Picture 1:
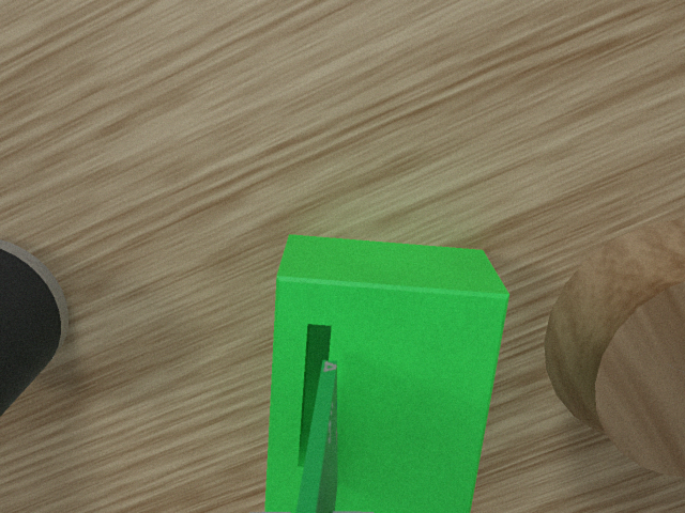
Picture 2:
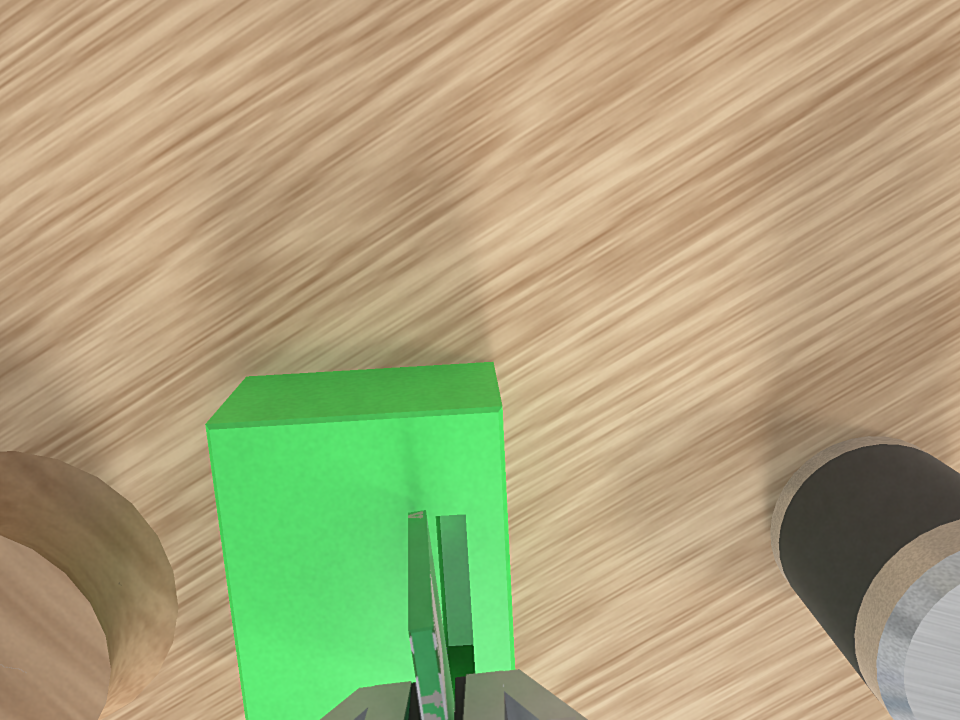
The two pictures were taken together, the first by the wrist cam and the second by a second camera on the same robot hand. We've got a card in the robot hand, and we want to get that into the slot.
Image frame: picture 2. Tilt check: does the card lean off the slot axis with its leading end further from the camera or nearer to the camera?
further
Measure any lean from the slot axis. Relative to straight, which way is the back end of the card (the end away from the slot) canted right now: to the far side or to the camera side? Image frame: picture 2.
Camera side
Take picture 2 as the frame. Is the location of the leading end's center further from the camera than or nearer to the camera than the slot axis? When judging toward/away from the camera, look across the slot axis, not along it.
nearer
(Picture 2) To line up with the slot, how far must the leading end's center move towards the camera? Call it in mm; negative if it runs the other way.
-2.3
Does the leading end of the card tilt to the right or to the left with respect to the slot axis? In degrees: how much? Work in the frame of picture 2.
left, 3 degrees
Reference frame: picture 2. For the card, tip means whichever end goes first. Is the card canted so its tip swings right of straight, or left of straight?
Left
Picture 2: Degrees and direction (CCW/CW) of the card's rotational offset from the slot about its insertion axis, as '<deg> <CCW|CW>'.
4 CCW
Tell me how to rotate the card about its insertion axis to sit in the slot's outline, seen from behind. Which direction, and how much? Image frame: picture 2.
Clockwise, 4 degrees
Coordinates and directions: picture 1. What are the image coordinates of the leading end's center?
(330, 425)
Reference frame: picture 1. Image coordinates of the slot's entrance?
(313, 398)
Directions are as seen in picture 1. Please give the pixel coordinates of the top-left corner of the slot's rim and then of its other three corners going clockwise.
(307, 323), (331, 325), (319, 468), (297, 466)
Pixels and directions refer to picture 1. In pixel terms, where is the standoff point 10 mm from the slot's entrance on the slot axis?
(310, 435)
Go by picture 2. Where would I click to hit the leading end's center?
(431, 608)
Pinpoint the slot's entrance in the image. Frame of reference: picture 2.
(456, 611)
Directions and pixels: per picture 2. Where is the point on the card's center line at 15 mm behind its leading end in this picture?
(435, 668)
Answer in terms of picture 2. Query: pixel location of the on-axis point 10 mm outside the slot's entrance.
(457, 658)
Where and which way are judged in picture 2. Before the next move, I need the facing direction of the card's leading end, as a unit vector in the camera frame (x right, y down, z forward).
[-0.08, -0.12, 0.99]
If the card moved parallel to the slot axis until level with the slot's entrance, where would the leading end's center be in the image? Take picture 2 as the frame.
(432, 594)
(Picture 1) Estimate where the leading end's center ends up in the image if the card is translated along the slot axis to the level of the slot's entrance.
(331, 414)
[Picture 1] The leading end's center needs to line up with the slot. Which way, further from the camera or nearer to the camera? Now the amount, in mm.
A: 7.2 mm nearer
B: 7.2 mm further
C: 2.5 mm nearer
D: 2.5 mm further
C
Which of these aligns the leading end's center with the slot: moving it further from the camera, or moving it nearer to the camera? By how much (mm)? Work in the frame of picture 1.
nearer, 2.5 mm
